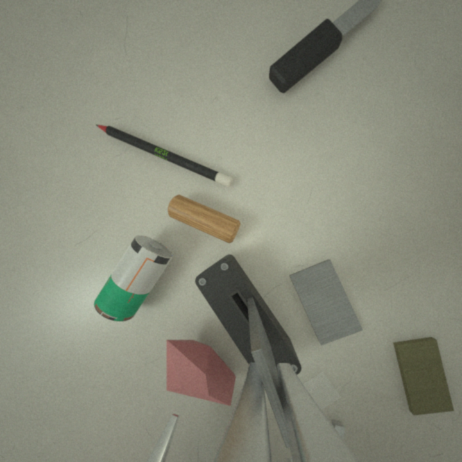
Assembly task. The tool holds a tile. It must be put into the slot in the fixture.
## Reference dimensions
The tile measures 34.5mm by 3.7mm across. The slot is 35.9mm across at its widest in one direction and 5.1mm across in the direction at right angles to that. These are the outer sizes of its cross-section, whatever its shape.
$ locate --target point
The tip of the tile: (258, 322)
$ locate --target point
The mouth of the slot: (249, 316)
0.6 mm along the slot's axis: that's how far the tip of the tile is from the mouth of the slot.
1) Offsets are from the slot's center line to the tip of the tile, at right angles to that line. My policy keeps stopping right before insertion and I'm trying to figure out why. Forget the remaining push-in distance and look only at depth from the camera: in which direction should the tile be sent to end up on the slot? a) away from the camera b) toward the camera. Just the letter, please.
b
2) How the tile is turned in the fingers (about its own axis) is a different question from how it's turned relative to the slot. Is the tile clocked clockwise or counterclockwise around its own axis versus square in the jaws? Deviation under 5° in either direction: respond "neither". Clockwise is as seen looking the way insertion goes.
counterclockwise
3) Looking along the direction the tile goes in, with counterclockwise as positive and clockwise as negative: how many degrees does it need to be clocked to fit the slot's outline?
14°
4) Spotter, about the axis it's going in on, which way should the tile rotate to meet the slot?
Counterclockwise
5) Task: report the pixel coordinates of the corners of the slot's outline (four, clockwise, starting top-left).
(231, 296), (237, 292), (267, 337), (261, 341)
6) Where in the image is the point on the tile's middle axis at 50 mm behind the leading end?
(269, 376)
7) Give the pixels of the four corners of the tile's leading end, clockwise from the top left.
(247, 298), (252, 297), (270, 346), (265, 347)
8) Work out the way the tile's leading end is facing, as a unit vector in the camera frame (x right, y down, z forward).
[0.07, 0.03, 1.00]
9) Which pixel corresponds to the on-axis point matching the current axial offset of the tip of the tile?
(249, 316)
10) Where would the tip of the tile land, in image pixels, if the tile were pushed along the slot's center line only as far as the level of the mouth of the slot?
(258, 321)
